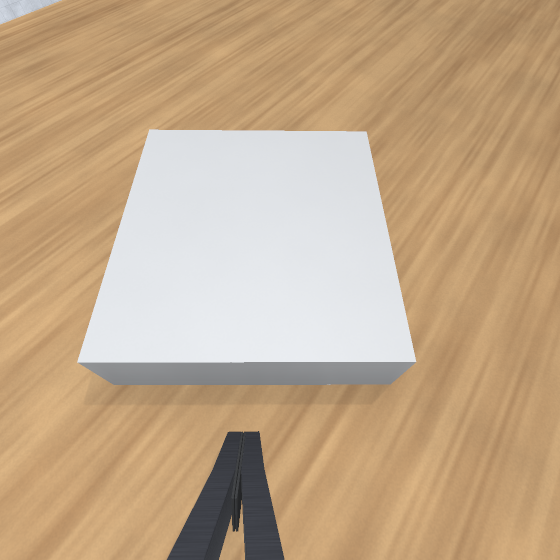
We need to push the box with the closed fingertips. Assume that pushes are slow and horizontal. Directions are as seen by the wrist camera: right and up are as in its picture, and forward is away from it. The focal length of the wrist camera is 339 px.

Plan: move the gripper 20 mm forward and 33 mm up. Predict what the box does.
It slides along with almost no turn.
